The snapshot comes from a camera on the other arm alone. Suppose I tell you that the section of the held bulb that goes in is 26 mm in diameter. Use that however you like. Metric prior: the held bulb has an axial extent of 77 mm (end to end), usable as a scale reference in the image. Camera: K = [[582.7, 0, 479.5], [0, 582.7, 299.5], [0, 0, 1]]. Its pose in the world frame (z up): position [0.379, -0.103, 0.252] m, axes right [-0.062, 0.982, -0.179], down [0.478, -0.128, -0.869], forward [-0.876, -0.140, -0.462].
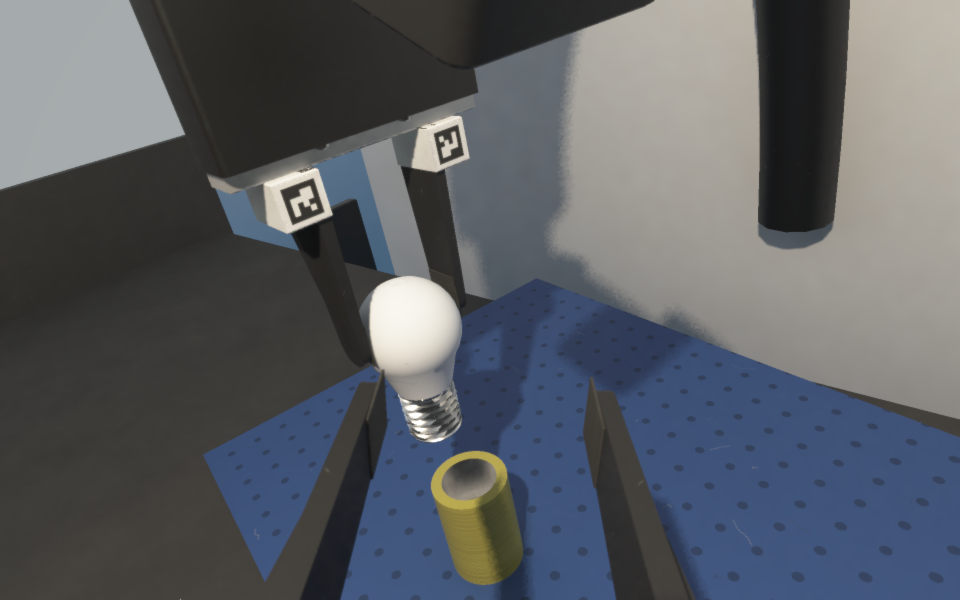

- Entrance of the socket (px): (468, 478)
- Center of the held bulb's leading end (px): (436, 425)
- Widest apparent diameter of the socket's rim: 56 px
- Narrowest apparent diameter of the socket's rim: 40 px
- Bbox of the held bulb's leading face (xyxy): [412, 408, 460, 443]
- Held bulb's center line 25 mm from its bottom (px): (424, 383)
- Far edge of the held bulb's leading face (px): (432, 410)
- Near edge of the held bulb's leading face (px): (440, 441)
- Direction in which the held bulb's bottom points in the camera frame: [0.18, 0.86, 0.48]
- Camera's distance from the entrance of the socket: 28.8 cm
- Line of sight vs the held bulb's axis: 51°
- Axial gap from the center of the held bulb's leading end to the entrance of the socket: 25.3 mm
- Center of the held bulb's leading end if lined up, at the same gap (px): (458, 437)
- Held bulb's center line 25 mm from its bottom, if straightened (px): (424, 382)
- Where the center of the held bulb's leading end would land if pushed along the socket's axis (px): (447, 465)
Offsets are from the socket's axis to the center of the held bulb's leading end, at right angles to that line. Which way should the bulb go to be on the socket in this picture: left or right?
right
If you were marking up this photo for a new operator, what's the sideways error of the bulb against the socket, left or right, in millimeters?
Left, 8.2 mm
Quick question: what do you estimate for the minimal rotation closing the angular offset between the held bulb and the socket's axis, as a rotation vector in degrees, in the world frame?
[0, -1, 0]
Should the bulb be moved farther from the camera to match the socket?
No
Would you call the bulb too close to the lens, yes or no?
No
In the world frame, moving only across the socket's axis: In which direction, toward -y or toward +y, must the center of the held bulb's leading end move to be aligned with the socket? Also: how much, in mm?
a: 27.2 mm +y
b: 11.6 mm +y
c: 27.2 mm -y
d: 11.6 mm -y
b
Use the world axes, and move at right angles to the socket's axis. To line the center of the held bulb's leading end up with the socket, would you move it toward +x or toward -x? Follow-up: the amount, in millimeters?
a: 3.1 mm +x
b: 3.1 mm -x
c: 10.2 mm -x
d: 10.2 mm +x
d
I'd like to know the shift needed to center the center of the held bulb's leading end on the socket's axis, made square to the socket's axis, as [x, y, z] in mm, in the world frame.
[10.2, 11.6, 0.0]
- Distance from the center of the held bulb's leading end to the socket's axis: 15.4 mm
